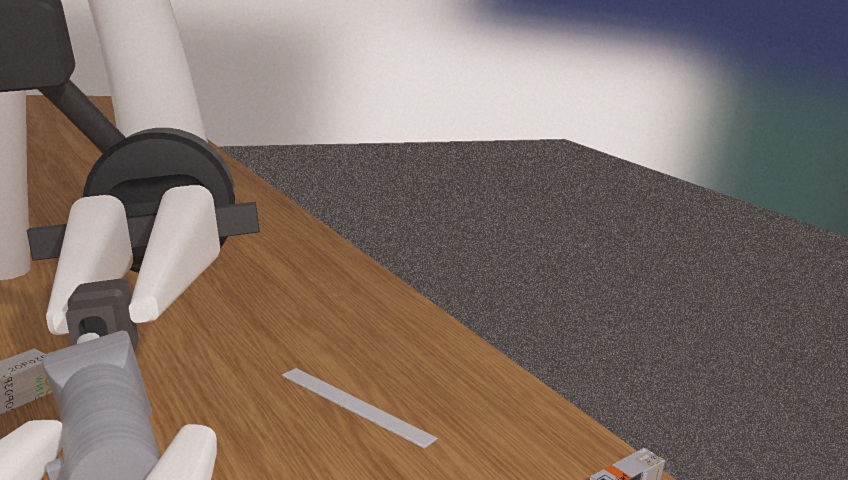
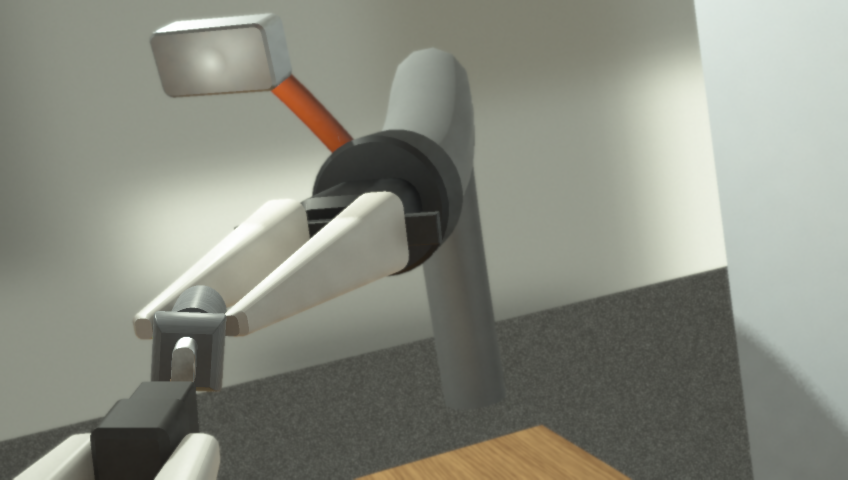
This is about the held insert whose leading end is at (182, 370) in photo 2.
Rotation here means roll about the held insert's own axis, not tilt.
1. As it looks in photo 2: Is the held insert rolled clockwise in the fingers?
yes

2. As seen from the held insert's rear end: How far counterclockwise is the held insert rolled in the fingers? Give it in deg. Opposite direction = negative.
10.8

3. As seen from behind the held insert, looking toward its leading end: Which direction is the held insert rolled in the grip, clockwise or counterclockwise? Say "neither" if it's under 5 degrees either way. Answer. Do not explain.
counterclockwise

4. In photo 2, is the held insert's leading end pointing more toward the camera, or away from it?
toward
